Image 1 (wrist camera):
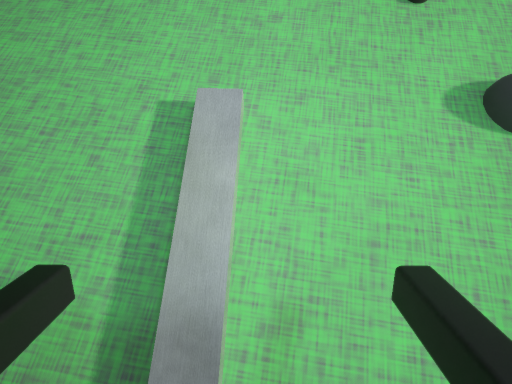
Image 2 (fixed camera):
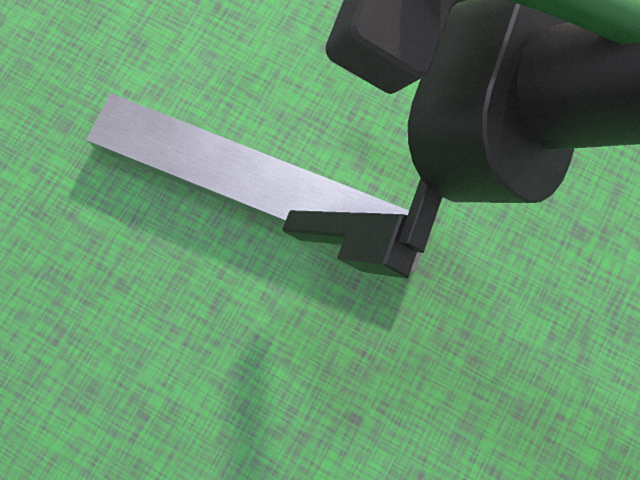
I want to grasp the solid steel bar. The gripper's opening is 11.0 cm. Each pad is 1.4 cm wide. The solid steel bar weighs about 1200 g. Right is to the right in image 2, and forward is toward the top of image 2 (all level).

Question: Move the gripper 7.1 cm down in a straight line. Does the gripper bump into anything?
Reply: No.
